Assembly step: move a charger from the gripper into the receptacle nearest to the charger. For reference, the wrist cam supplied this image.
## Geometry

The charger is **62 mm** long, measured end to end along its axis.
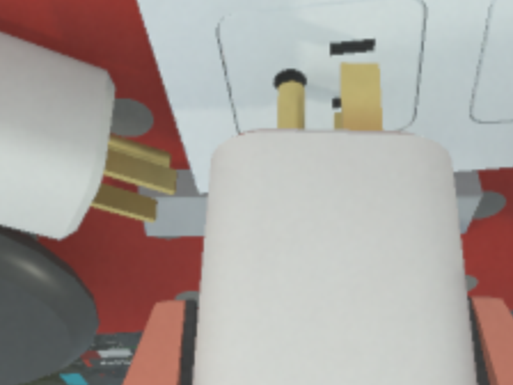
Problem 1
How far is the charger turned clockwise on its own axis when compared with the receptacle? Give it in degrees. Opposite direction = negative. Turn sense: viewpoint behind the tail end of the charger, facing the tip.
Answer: 6

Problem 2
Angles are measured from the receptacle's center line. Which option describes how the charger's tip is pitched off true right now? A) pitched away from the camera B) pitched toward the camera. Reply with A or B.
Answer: B

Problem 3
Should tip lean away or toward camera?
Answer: away

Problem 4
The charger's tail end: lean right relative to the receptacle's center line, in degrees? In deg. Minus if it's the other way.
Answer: -4

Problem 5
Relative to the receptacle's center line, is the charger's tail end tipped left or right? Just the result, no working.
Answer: left

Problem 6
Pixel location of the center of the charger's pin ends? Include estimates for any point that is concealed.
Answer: [325, 89]

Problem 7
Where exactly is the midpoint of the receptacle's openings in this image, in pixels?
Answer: [323, 78]

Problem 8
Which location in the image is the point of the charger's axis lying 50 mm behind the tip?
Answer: [328, 366]

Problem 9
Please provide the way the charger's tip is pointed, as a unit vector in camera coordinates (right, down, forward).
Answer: [0.03, -0.89, 0.45]

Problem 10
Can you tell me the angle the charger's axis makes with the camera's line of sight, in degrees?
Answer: 49°

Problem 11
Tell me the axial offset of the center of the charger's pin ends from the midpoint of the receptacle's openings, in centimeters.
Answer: 0.27 cm

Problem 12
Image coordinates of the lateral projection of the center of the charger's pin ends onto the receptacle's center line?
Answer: [324, 89]

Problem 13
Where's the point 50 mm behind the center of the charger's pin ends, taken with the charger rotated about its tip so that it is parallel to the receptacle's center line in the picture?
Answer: [349, 354]

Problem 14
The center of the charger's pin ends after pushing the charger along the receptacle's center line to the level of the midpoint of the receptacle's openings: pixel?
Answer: [324, 78]
